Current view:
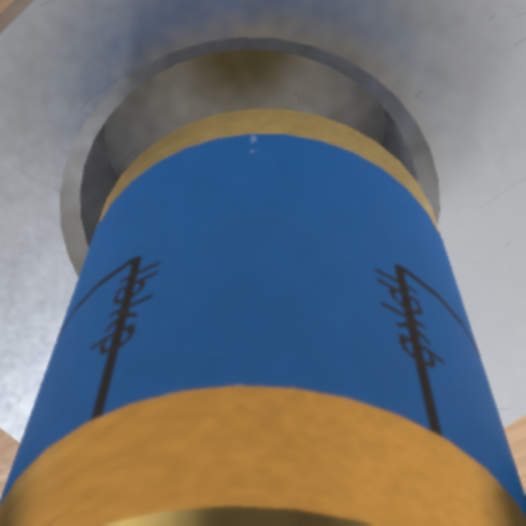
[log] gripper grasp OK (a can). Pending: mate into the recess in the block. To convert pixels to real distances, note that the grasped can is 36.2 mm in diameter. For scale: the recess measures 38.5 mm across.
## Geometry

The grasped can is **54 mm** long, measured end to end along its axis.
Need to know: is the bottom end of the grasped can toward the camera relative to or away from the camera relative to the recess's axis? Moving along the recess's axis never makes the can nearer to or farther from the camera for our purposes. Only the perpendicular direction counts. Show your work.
Leading end at (265, 258), recess at (248, 218)
Gap along the axis ≈ 6.2 mm
Pushed straight in, it lands at (263, 229)
Its miss has a component of 11.7 px away from the camera
Scale that way ≈ 7.77 px/mm
Offset = 11.7 / 7.77 = 1.5 mm
So: Away

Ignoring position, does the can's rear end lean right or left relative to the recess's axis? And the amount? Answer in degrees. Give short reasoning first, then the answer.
Leading end at (265, 258)
30 mm back along its center line: (262, 464)
If it were straight, that would be at (282, 465)
The difference has a component of 20.4 px left
At about 13.03 px/mm, that's 20.4 / 13.03 = 1.6 mm
Its rear end leans asin(1.6 / 30) = 3° that way, so its leading end points right
So: Left, 3°
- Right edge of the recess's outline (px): (421, 207)
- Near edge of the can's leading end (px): (257, 119)
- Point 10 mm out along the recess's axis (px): (251, 266)
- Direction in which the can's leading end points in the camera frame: [0.08, -0.40, 0.91]
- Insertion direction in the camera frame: [0.03, -0.41, 0.91]
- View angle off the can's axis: 32°
